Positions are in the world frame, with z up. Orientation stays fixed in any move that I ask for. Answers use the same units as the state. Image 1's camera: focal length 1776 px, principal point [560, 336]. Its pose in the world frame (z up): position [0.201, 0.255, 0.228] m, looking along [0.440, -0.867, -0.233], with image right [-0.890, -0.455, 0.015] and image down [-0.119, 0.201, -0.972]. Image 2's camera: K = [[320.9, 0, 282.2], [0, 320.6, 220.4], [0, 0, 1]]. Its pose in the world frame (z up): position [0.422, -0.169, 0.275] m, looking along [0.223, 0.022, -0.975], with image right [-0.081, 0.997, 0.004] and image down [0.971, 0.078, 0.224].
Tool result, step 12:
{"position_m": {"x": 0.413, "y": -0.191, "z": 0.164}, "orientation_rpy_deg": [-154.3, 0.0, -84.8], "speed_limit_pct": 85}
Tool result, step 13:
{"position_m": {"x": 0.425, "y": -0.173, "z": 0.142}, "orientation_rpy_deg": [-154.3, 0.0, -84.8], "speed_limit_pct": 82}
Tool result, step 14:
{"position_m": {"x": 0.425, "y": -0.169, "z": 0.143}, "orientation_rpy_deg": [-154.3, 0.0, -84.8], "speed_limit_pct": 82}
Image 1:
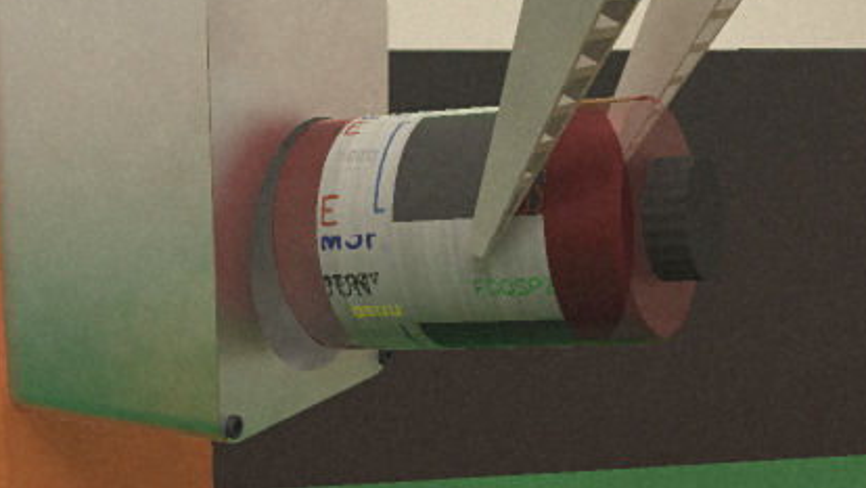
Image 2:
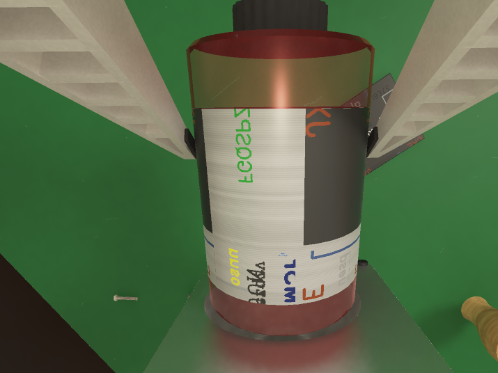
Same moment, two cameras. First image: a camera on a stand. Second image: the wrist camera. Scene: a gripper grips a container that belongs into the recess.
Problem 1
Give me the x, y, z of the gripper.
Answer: {"x": 0.425, "y": -0.169, "z": 0.143}
